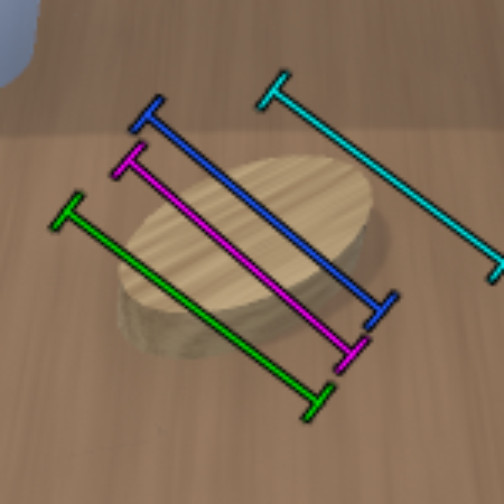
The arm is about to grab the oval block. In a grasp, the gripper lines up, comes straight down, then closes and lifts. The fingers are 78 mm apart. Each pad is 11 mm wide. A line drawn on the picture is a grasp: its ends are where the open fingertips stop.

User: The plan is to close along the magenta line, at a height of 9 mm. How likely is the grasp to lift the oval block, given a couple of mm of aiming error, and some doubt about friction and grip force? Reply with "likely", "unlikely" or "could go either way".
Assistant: likely
